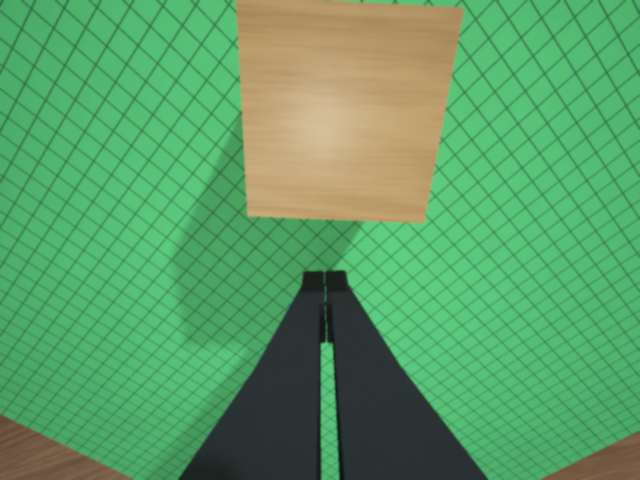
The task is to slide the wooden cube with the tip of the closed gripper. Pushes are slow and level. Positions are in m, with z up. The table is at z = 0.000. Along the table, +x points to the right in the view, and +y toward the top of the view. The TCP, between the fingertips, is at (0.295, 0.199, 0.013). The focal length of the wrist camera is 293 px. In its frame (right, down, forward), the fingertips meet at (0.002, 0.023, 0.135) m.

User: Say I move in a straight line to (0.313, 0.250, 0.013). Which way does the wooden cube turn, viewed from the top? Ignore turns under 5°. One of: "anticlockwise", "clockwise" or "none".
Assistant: anticlockwise

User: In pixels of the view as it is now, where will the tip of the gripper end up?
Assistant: (372, 178)

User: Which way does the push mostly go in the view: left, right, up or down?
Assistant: up

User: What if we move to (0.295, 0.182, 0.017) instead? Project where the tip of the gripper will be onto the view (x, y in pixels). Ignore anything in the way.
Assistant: (324, 325)

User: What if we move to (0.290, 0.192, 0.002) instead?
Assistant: (314, 289)

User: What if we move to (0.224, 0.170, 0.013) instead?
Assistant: (183, 339)
